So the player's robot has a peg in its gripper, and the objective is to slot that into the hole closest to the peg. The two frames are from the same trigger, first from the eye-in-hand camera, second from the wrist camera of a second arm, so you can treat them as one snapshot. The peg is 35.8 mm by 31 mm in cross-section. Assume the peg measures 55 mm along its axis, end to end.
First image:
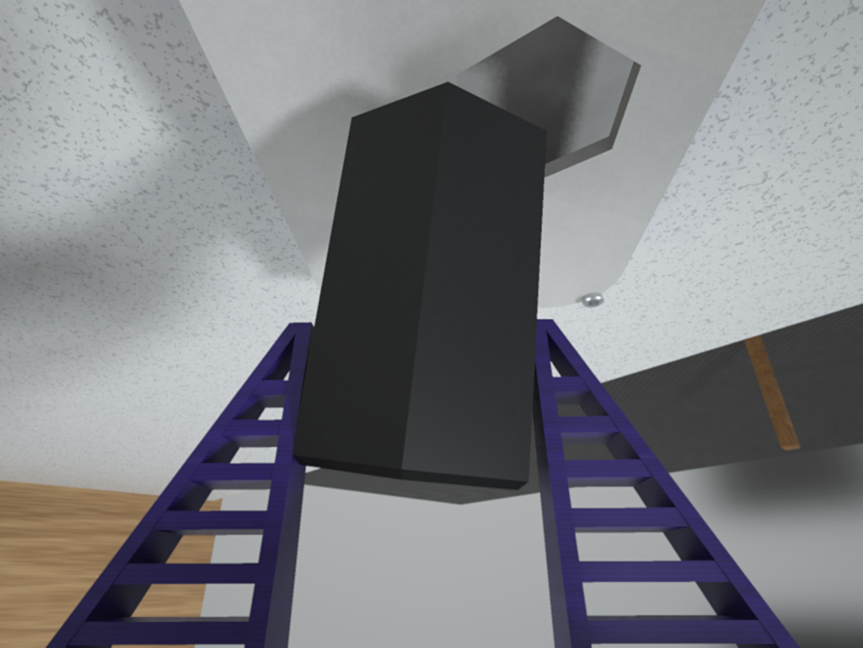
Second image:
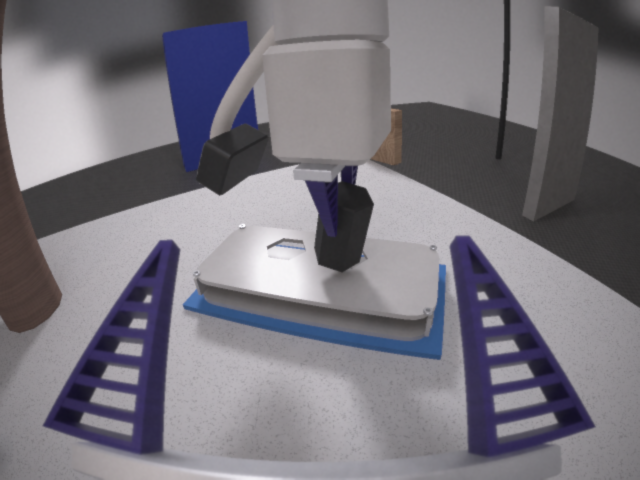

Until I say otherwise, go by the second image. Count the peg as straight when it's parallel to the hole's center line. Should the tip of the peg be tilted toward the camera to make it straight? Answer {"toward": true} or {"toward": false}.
{"toward": true}

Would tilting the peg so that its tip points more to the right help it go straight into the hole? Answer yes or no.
yes

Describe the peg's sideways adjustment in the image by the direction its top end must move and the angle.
Left, 10°

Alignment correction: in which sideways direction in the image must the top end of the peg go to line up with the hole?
Left

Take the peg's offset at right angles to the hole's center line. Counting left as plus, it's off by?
7.0 mm

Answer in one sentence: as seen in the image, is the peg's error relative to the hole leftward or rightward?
Its error is leftward.

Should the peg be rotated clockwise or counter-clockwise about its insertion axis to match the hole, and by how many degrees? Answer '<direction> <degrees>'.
counter-clockwise 2

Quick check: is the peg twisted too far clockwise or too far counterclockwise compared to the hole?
clockwise

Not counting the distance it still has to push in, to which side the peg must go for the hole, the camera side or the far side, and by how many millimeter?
To the far side, 16.3 mm.
